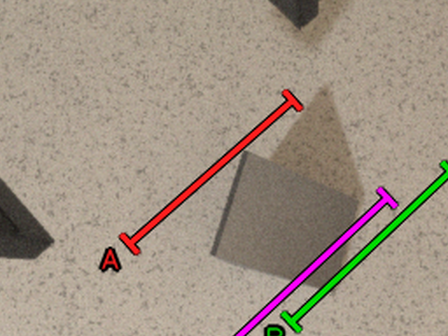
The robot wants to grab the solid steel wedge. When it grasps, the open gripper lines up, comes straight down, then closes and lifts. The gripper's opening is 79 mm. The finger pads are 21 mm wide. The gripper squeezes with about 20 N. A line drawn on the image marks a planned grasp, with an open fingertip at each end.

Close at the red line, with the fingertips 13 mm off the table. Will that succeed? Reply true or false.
false
